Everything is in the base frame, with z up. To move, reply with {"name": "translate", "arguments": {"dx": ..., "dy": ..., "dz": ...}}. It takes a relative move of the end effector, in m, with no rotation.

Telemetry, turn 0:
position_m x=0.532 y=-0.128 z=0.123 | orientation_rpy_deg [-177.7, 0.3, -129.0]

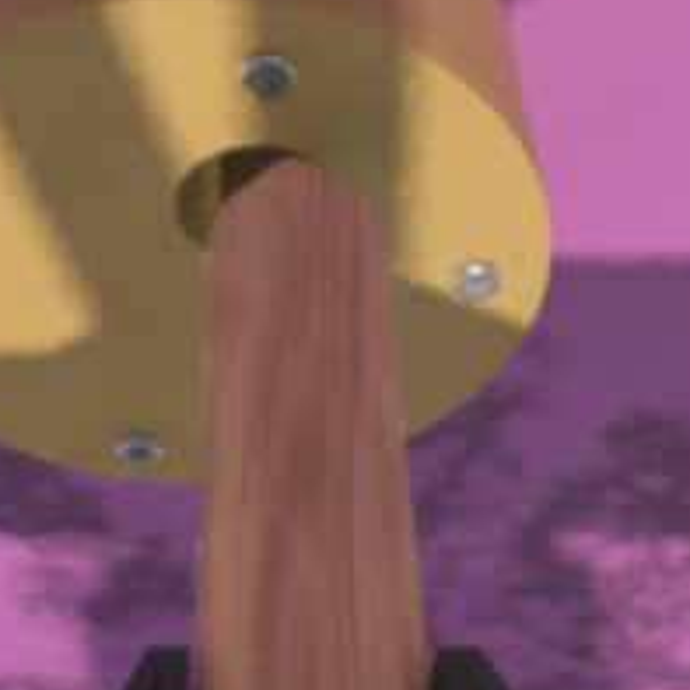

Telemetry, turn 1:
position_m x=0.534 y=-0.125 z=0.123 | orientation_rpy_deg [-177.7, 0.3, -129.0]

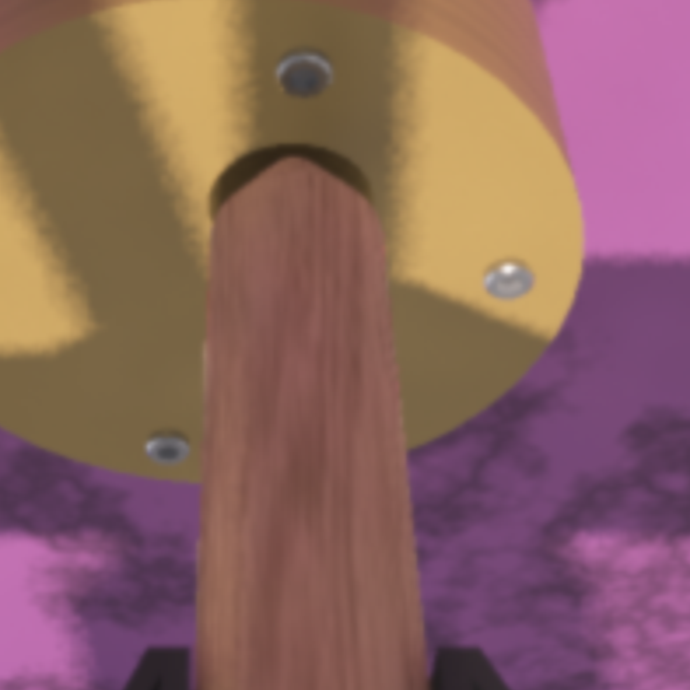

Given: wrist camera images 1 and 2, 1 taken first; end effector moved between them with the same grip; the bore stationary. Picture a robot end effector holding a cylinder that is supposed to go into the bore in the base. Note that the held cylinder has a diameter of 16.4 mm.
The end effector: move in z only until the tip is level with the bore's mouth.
{"name": "translate", "arguments": {"dx": 0.000, "dy": 0.000, "dz": -0.002}}
